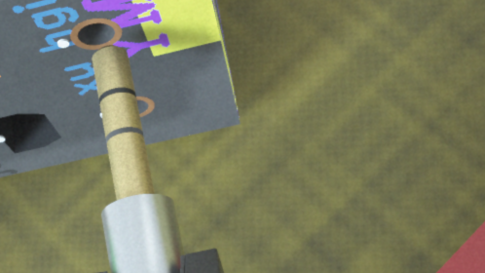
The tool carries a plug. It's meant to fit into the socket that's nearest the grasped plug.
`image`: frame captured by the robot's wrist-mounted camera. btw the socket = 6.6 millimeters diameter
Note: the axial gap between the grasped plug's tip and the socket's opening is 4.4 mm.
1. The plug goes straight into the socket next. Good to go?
No. Tilt the plug's rear end 2° to the left, pivoting on its tip. Move the plug 1.8 mm to the left and 0.5 mm further from the camera. Then push it straight in.
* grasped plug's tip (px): (109, 52)
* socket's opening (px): (96, 34)
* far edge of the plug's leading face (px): (110, 59)
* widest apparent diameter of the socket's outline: 37 px
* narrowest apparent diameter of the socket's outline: 22 px
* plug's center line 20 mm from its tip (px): (127, 154)
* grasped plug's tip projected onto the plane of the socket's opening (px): (106, 31)
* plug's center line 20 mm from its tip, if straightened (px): (123, 155)
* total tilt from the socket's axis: 2°
